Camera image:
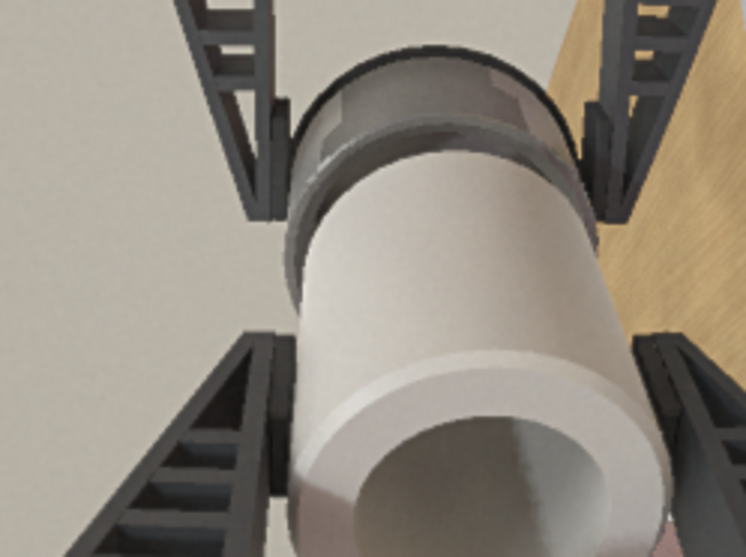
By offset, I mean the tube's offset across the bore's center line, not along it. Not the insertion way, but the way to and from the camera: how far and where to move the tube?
5.3 mm farther from the camera
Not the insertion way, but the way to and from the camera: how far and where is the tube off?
5.3 mm too close to the camera
